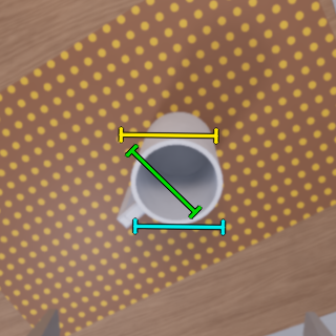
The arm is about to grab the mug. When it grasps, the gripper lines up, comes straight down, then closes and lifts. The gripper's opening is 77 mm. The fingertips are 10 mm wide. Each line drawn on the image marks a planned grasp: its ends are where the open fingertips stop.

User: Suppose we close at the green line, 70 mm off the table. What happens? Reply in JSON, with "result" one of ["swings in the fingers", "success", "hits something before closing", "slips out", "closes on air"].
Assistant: {"result": "success"}
